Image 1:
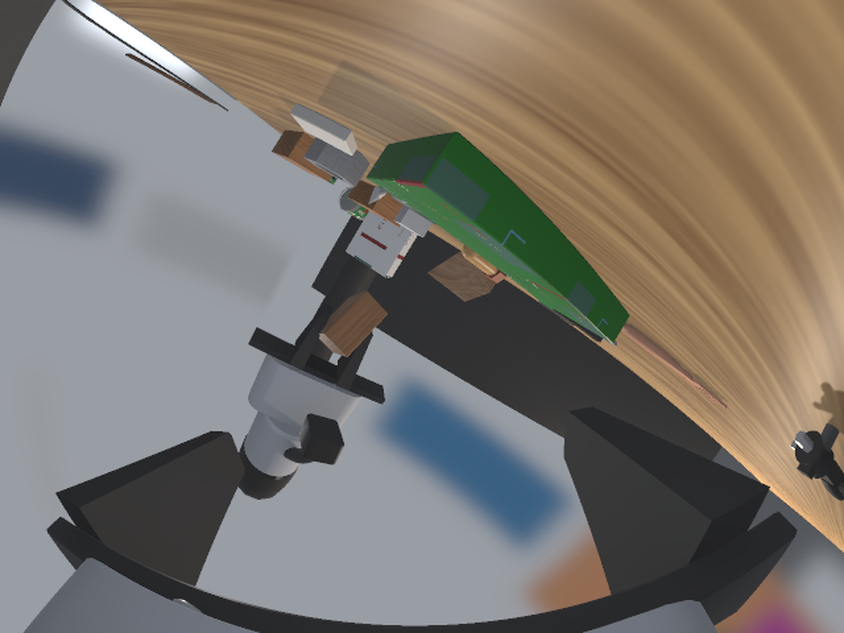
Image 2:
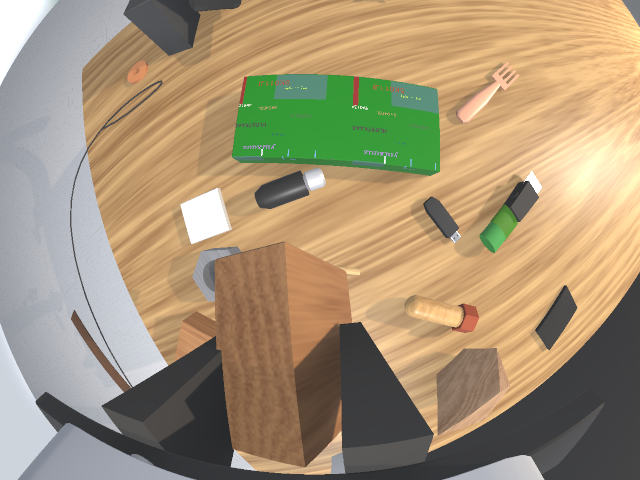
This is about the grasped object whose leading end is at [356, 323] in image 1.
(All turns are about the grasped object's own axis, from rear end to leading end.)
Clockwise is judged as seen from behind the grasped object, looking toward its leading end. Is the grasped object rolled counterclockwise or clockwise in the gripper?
counterclockwise
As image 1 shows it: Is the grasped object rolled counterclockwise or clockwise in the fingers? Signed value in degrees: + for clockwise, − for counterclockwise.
19
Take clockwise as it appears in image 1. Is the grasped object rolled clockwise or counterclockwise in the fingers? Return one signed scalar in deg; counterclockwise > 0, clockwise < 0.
-19
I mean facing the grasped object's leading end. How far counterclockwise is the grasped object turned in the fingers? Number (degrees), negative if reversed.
-19
